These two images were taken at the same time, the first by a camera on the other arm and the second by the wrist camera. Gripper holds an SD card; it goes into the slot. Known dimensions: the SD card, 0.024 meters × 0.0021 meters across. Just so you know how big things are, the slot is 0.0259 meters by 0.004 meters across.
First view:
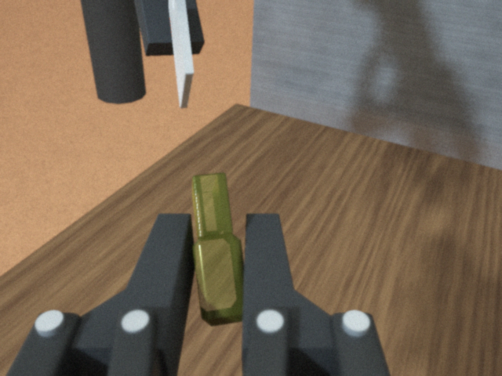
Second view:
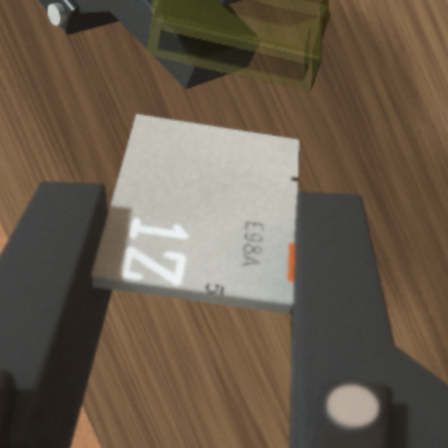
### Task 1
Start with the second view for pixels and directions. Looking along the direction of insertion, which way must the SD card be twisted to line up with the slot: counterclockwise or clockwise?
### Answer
clockwise

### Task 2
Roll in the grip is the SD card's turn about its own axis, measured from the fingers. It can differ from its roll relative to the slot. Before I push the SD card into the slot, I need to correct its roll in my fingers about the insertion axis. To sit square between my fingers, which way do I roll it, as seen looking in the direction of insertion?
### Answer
Counterclockwise

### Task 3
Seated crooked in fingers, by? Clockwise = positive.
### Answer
+8°

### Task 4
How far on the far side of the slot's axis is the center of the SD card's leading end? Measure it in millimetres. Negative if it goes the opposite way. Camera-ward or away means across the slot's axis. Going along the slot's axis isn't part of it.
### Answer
-3

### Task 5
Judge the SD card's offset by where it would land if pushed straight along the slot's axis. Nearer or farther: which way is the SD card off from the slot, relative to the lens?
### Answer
Nearer

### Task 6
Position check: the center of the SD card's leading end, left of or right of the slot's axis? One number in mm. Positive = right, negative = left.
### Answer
-1
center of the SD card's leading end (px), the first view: [186, 92]
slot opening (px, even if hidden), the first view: [206, 184]
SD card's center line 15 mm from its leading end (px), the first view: [180, 39]
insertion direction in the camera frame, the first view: [0.13, 0.98, -0.13]
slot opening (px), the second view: [233, 56]
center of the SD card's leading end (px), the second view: [217, 131]
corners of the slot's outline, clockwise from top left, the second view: [161, 29], [309, 64], [303, 83], [157, 49]
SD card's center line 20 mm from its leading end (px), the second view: [203, 225]
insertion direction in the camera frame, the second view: [0.03, -0.62, 0.78]
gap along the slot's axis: 25 mm
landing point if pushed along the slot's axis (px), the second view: [231, 43]
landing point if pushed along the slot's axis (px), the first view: [197, 184]
